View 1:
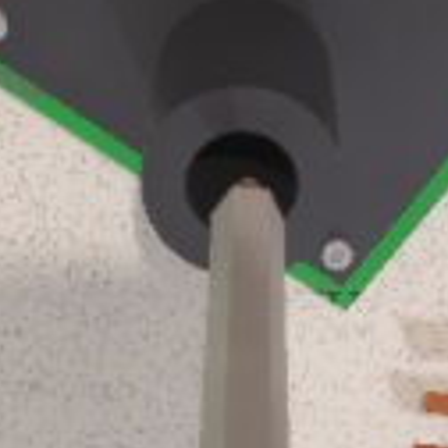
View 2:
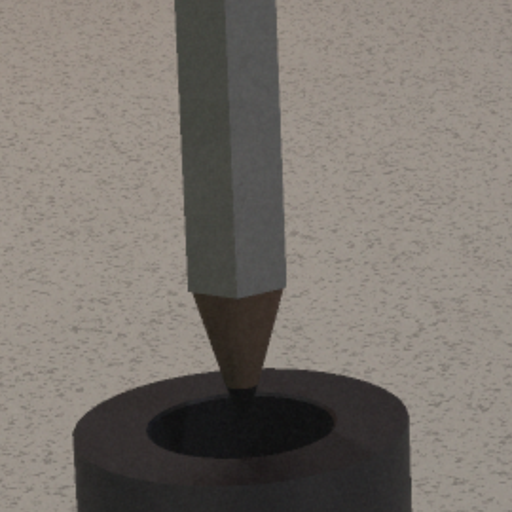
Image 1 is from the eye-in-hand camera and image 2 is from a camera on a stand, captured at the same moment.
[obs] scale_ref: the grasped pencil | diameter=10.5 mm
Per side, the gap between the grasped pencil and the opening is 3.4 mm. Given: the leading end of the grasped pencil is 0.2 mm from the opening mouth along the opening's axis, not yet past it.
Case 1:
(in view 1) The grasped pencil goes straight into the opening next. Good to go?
Yes. It's lined up and straight, so push it straight in.
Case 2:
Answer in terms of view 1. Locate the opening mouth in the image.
[242, 185]
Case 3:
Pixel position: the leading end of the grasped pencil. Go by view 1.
[248, 178]
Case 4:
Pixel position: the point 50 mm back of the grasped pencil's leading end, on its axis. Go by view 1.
[246, 340]
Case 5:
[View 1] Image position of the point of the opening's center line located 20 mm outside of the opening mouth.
[241, 242]
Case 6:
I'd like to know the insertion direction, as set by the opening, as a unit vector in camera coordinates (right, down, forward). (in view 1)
[0.00, -0.59, 0.81]
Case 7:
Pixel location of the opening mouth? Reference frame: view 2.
[242, 424]
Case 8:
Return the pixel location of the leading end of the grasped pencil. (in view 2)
[243, 416]
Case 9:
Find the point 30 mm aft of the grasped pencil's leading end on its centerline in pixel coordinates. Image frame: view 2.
[230, 115]
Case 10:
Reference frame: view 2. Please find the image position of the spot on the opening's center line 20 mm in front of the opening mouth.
[233, 223]
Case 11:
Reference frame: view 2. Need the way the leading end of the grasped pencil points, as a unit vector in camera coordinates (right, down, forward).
[-0.01, 0.96, 0.26]
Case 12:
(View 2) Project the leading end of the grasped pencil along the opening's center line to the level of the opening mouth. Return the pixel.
[243, 418]
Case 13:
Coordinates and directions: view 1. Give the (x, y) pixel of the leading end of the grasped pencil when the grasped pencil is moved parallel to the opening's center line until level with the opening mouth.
[248, 178]
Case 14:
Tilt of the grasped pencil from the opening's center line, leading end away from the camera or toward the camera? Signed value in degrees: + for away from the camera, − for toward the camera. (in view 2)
0
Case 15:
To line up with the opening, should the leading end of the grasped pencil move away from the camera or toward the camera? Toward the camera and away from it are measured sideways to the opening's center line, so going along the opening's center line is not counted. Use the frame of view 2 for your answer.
Toward
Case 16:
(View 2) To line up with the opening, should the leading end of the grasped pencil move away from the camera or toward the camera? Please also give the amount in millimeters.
Toward, 1.6 mm
